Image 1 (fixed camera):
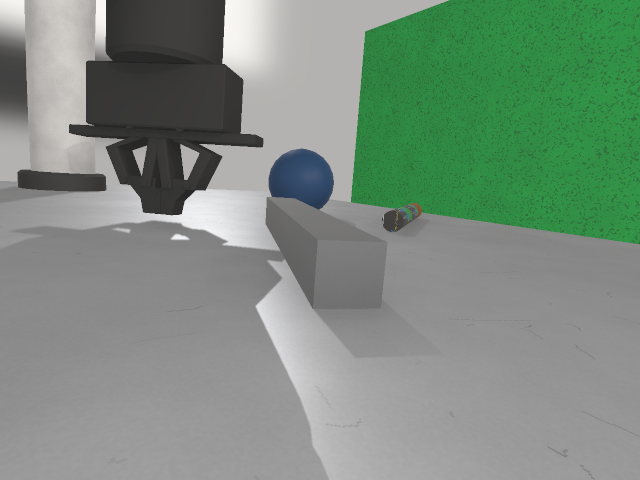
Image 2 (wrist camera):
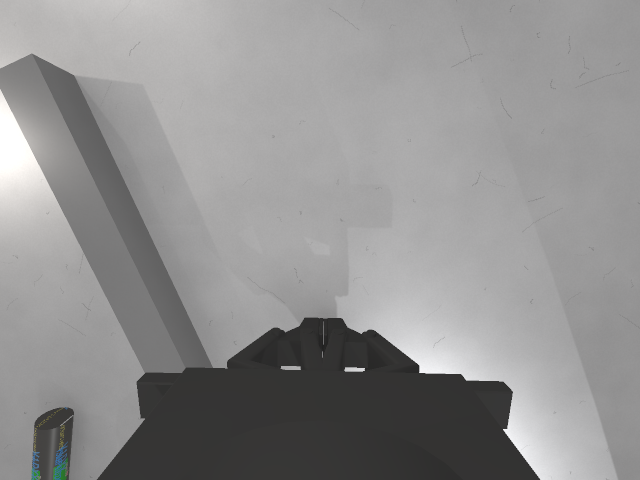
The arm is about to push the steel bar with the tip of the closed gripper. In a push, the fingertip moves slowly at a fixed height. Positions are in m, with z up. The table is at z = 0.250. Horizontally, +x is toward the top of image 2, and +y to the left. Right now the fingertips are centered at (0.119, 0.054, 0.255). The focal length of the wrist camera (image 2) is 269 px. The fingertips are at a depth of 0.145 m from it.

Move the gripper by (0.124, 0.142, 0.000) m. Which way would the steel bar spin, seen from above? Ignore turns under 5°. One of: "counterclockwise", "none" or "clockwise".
counterclockwise

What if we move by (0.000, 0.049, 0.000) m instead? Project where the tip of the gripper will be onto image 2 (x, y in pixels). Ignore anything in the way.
(232, 328)
